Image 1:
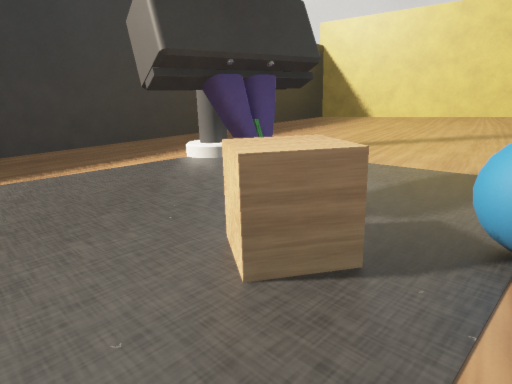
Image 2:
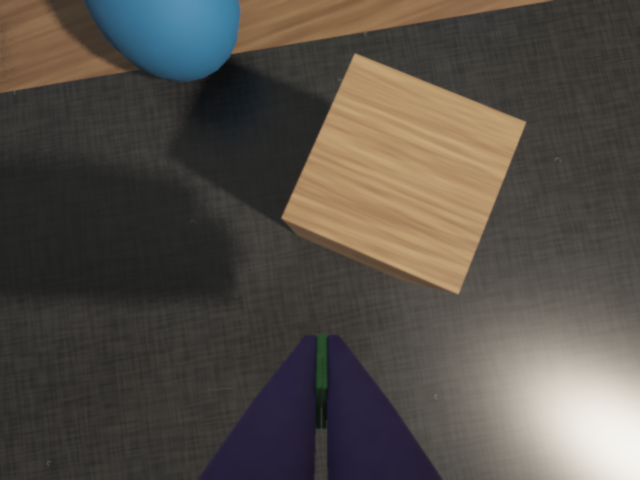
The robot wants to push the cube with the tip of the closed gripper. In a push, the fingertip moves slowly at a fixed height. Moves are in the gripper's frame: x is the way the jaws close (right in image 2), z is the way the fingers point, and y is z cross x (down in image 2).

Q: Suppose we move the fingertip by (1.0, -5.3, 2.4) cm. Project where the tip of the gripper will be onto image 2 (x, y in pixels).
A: (350, 194)

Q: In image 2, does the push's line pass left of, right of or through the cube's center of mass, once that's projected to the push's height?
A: Left of it

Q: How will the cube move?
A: It slides, and turns clockwise by about 20° (seen from above).
